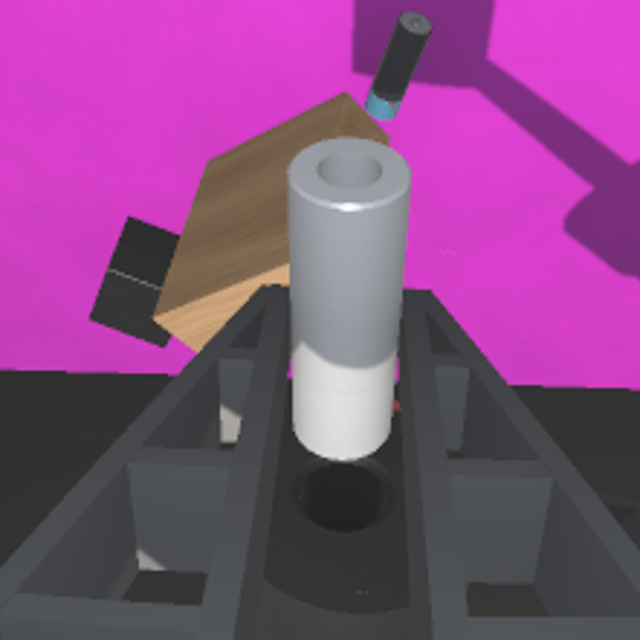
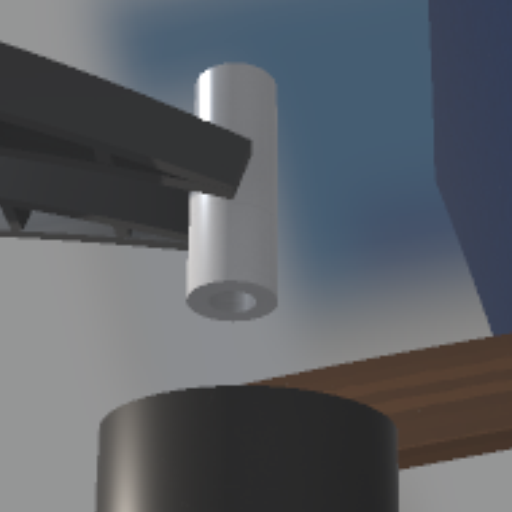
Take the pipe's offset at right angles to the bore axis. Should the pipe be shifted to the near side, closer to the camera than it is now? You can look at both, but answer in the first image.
No

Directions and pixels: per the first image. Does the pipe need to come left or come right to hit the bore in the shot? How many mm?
Right, 1.2 mm

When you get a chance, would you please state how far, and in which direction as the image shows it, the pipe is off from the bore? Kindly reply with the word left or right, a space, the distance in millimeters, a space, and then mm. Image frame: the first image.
left 1.2 mm
